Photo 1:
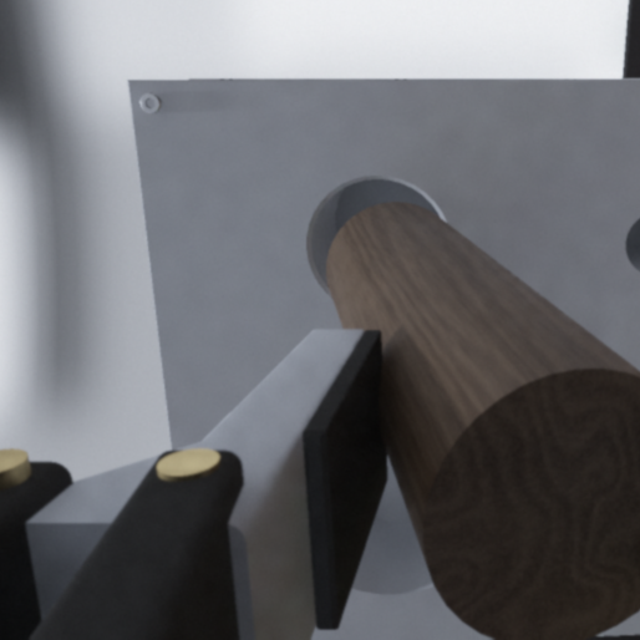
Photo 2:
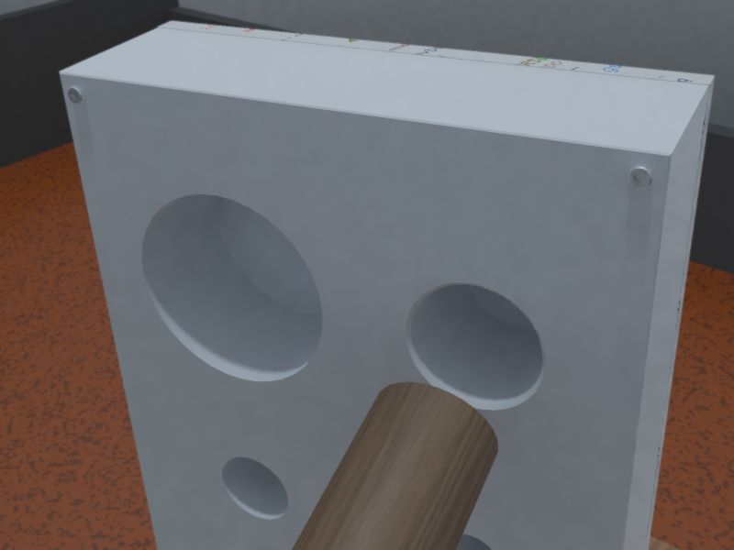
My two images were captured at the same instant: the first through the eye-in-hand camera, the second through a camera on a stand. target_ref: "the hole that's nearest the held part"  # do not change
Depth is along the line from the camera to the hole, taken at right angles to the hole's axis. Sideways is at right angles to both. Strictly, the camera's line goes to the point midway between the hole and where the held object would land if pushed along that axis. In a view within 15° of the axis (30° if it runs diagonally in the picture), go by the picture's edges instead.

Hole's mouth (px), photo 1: (379, 247)
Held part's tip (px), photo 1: (395, 269)
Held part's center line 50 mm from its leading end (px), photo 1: (443, 335)
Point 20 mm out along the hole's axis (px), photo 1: (370, 265)
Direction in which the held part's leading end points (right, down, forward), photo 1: [-0.31, -0.24, 0.92]
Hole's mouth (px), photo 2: (473, 348)
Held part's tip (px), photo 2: (435, 427)
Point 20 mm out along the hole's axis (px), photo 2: (443, 392)
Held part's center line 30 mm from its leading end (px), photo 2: (383, 533)
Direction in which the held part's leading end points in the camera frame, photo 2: [0.42, -0.66, 0.62]
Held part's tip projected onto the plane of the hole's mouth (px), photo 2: (473, 369)
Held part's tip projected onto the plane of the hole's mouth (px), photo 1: (404, 246)
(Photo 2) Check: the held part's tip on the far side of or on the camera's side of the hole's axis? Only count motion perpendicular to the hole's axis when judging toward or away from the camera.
Far side
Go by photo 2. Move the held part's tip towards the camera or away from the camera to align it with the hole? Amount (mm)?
Towards, 6 mm
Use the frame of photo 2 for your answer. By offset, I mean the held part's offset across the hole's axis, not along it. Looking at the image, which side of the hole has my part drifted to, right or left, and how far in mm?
Right, 3 mm
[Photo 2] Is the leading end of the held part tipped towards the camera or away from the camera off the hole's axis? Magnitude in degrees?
Towards, 13.1°
